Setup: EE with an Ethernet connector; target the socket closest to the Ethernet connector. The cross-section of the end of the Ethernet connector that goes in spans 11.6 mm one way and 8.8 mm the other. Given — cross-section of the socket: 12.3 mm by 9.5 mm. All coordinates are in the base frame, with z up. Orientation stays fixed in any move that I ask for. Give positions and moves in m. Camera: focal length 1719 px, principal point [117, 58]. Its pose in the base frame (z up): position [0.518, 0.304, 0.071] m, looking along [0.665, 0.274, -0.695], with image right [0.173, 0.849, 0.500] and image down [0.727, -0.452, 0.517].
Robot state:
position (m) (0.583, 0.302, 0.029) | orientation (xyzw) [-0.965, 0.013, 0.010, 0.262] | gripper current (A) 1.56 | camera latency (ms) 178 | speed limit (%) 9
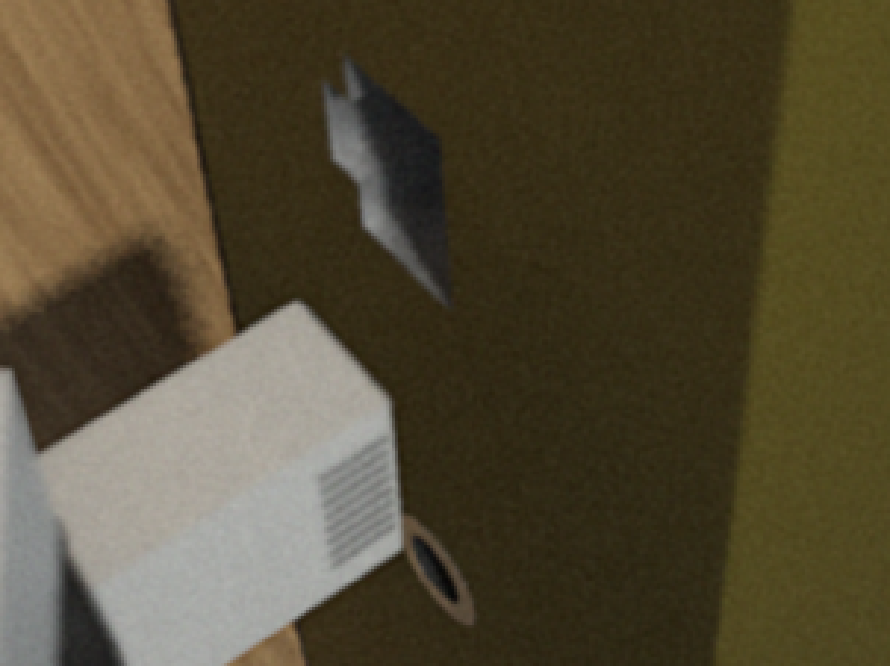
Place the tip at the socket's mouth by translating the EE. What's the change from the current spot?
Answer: (-0.003, 0.009, -0.008)
